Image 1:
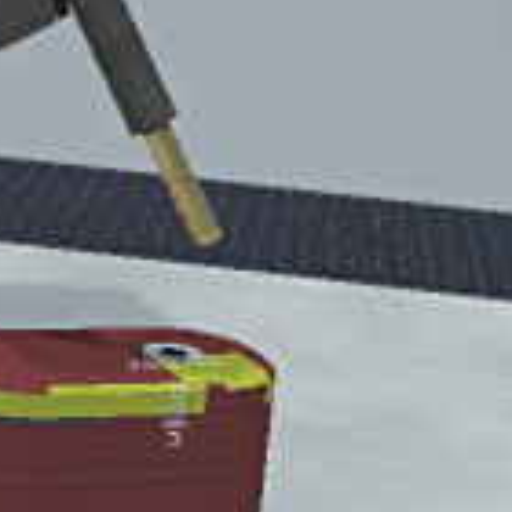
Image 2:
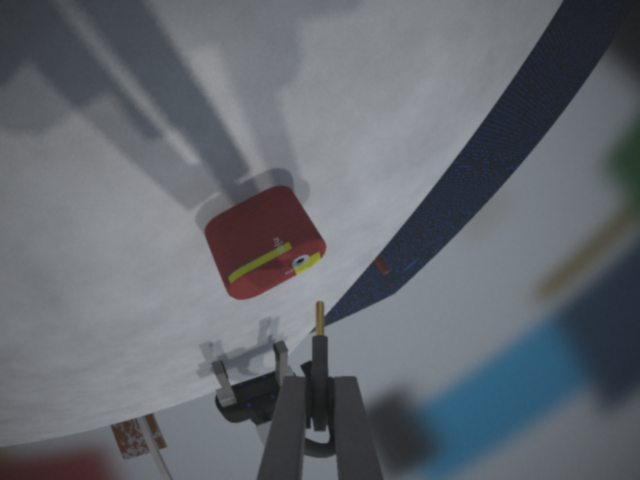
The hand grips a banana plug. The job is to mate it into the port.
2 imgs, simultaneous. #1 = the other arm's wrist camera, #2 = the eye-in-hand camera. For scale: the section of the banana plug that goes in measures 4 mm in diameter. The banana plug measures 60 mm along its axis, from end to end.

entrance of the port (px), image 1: (173, 352)
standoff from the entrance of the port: 0.019 m
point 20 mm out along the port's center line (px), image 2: (321, 297)
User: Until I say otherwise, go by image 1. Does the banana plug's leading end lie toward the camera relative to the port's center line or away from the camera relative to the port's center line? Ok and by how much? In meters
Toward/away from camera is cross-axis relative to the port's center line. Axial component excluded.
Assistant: 0.010 m toward
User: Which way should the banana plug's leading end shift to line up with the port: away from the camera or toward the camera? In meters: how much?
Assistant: 0.010 m away
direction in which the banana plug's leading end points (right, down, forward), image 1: [0.43, 0.89, 0.16]
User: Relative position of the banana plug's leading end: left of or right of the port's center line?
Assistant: right
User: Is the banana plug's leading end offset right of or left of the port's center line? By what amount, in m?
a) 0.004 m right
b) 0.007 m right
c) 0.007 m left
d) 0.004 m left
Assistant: a
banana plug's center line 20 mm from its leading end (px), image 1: (148, 111)
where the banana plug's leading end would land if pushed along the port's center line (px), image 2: (301, 269)
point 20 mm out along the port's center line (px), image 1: (186, 217)
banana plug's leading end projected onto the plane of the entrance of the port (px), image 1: (195, 373)
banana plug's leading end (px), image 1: (209, 242)
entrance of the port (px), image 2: (300, 260)
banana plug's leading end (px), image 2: (320, 301)
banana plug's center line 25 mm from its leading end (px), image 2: (320, 352)
